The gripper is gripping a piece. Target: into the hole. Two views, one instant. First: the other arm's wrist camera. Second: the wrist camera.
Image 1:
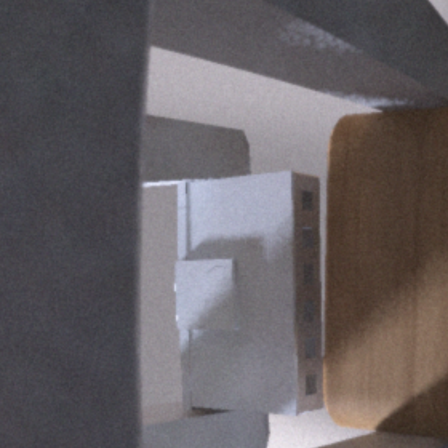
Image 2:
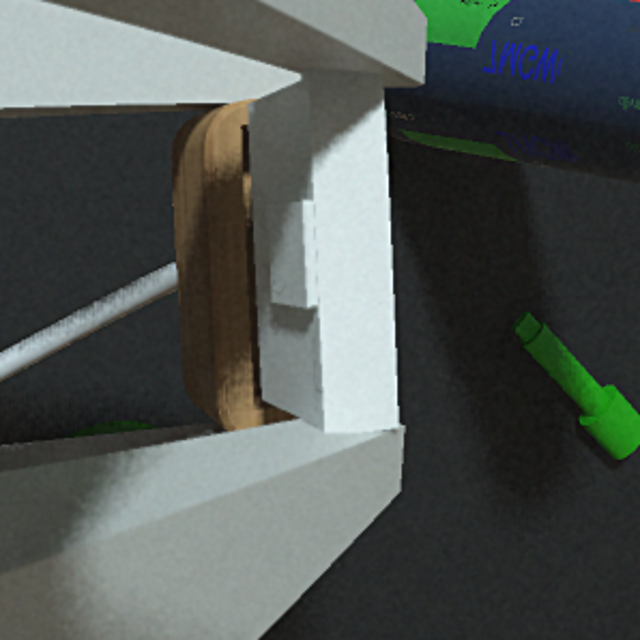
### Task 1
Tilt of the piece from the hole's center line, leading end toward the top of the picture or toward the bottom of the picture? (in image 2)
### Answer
down

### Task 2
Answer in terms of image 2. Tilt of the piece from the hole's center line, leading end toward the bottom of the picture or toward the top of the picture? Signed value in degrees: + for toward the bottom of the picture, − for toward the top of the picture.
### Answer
2

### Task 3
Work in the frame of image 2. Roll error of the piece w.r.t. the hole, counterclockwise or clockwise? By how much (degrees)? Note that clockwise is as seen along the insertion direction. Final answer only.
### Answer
0 degrees

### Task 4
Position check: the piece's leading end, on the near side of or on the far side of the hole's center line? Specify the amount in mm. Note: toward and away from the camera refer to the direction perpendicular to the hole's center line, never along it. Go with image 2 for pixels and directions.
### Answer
near side, 2.0 mm

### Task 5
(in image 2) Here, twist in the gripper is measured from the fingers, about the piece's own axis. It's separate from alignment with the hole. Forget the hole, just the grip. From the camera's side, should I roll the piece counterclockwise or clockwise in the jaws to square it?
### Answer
clockwise

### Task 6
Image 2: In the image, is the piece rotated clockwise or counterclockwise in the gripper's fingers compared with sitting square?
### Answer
counterclockwise
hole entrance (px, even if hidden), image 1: x=351, y=276
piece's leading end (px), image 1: x=308, y=292
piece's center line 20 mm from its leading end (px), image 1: x=212, y=294
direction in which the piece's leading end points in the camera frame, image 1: [0.89, 0.01, -0.45]
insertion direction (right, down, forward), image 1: [0.90, 0.05, -0.44]
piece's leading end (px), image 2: x=284, y=250
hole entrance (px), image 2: x=279, y=267
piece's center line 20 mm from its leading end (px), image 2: x=340, y=251
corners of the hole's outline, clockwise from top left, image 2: x=240, y=125, x=304, y=123, x=316, y=403, x=254, y=410
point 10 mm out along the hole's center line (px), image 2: x=302, y=271
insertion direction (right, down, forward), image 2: [-0.33, -0.09, 0.94]
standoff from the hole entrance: 7.1 mm
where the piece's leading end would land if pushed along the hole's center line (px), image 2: x=268, y=248
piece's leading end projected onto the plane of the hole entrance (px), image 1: x=347, y=294

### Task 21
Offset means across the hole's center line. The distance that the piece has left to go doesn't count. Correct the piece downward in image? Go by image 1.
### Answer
No
